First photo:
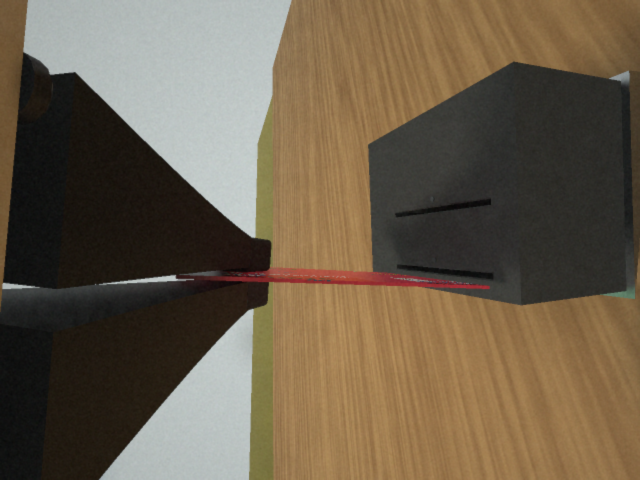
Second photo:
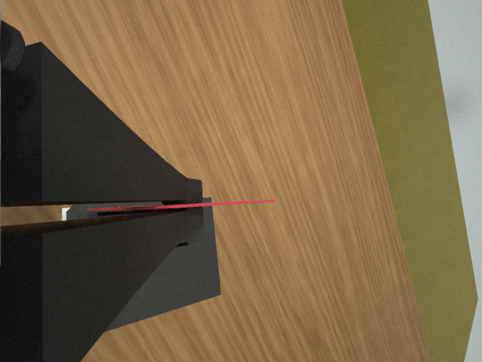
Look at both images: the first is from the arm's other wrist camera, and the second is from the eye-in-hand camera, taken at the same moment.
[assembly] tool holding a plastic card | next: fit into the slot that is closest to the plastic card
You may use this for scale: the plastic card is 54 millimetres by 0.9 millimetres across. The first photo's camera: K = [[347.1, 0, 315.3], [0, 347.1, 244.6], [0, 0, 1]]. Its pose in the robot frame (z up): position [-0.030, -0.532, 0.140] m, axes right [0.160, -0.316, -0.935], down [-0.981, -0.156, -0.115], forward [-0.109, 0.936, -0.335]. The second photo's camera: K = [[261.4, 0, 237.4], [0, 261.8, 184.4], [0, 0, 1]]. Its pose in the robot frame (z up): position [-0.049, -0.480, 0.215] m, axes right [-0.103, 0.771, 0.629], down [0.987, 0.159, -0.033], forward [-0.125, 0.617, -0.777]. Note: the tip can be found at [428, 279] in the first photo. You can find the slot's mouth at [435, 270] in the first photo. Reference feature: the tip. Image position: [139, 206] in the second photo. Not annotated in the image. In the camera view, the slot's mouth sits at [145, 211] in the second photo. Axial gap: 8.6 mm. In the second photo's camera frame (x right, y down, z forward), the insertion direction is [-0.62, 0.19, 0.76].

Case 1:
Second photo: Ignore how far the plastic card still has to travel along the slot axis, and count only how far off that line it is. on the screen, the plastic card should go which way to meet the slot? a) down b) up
a
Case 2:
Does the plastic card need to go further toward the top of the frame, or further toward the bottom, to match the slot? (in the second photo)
Further toward the bottom
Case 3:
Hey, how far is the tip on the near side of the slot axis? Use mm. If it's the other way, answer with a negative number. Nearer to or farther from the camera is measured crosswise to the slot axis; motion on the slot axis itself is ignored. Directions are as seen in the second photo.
6.0
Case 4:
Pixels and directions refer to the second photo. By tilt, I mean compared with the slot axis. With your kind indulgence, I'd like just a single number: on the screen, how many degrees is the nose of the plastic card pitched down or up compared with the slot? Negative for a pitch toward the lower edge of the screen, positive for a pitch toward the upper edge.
+6°
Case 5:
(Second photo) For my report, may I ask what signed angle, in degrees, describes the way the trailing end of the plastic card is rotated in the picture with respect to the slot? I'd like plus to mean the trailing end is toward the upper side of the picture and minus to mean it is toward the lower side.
-6°
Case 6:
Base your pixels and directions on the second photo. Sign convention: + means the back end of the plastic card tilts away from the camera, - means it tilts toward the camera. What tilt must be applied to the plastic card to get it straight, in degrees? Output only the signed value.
+4
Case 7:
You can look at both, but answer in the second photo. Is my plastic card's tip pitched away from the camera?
Yes.
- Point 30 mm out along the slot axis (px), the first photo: [367, 276]
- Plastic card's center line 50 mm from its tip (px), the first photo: [299, 273]
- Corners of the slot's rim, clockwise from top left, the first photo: [396, 264], [491, 273], [491, 279], [396, 268]
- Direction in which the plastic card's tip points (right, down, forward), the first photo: [0.93, 0.07, 0.37]
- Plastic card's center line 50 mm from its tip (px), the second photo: [173, 205]
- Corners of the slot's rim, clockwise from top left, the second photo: [98, 212], [184, 207], [184, 210], [98, 215]
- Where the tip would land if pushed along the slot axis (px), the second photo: [134, 208]
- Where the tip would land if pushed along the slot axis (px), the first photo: [447, 277]
